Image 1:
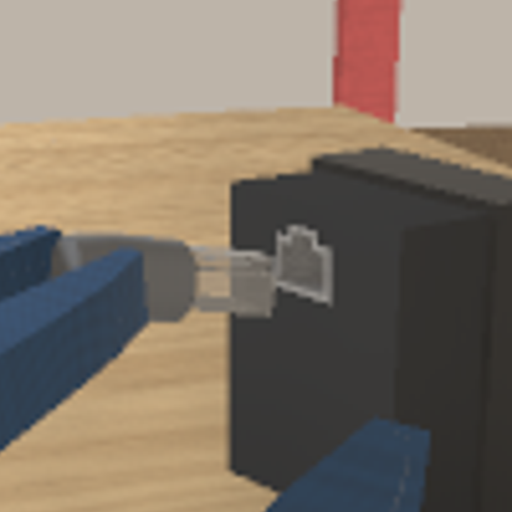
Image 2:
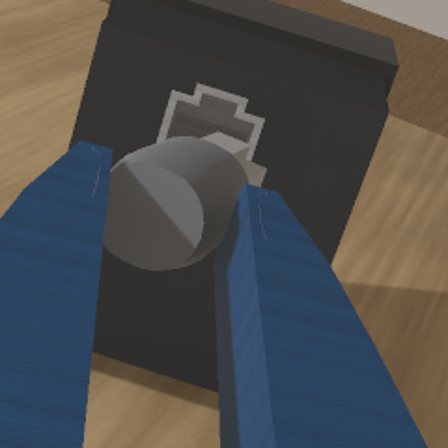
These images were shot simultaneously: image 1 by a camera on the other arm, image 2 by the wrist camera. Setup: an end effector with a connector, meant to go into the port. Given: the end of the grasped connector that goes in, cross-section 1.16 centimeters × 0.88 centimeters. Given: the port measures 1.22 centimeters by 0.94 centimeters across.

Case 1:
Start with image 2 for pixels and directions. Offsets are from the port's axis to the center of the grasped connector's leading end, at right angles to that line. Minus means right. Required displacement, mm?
3.2 mm

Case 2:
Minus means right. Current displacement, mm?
-3.2 mm

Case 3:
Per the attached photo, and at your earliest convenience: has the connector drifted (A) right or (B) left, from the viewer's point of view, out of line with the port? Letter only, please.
A

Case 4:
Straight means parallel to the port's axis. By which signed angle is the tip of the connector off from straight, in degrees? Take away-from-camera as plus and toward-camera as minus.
+11°

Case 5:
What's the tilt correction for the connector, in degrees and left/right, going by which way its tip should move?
11° left

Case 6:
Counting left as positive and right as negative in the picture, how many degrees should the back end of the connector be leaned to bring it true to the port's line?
-11°

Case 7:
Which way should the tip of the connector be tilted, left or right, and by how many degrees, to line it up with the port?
Left, 11 degrees

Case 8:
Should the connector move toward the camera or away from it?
toward
